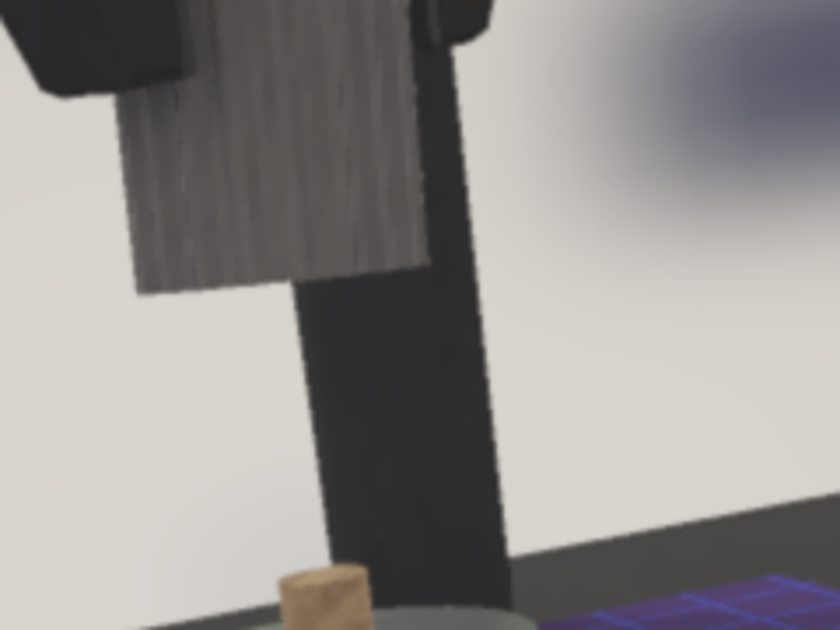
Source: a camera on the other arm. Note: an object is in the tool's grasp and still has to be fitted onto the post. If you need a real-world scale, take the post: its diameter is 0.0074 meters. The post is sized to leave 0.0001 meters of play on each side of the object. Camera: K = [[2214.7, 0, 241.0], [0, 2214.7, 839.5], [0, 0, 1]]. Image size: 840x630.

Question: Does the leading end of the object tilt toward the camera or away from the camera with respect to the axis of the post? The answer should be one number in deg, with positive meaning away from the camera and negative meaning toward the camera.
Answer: -1

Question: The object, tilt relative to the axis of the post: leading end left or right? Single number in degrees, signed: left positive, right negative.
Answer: 2

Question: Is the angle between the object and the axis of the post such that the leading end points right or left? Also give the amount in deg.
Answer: 2° left
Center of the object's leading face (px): [281, 279]
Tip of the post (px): [321, 575]
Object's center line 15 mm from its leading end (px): [262, 81]
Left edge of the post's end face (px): [277, 581]
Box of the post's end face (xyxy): [277, 565, 365, 585]
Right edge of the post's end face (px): [366, 569]
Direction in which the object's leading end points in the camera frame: [0.11, 0.96, 0.27]
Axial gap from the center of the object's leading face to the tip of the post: 23.9 mm
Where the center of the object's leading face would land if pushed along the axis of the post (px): [322, 575]
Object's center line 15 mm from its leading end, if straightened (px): [254, 82]
